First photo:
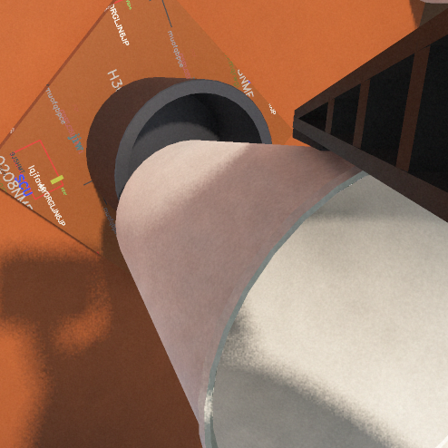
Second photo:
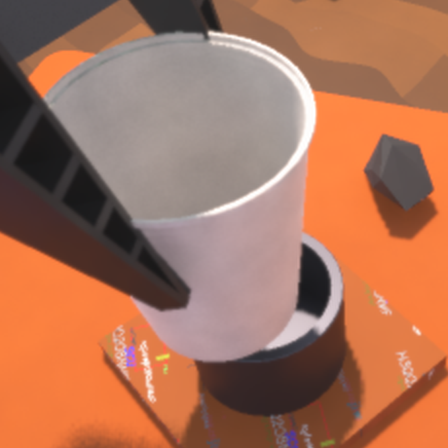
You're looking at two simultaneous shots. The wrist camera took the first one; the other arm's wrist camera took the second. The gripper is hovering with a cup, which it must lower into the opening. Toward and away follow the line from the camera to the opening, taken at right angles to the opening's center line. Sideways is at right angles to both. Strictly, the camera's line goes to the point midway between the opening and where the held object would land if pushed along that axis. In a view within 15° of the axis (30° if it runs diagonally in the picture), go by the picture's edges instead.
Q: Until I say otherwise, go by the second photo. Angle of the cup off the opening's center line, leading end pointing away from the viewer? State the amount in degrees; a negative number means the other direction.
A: 0

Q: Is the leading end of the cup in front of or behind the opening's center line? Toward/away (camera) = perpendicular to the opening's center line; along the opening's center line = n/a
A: in front

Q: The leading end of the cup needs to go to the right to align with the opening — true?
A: yes

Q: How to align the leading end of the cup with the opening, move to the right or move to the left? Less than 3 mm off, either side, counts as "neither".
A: right
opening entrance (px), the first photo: [199, 170]
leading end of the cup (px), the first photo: [189, 216]
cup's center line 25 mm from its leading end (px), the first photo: [225, 241]
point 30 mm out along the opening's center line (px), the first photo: [243, 190]
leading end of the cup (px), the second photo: [223, 297]
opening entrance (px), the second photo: [259, 288]
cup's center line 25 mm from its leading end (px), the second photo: [211, 254]
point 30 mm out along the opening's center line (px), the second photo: [249, 238]
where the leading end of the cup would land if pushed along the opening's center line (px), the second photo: [228, 314]
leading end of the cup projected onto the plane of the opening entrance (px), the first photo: [176, 207]

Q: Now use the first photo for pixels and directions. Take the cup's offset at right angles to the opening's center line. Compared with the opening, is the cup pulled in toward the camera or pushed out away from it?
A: Pulled in

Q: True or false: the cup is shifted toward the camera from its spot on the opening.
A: True
